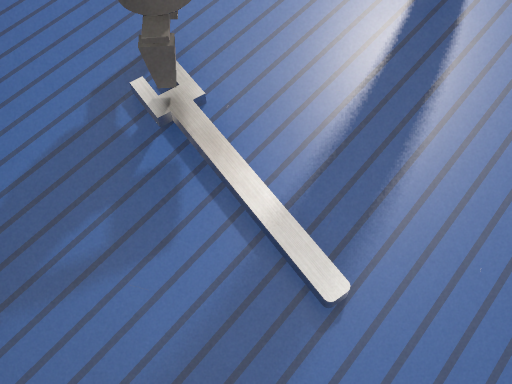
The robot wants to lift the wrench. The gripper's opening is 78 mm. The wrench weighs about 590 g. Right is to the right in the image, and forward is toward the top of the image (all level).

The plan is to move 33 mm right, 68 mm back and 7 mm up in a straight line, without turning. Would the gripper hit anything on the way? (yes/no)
no
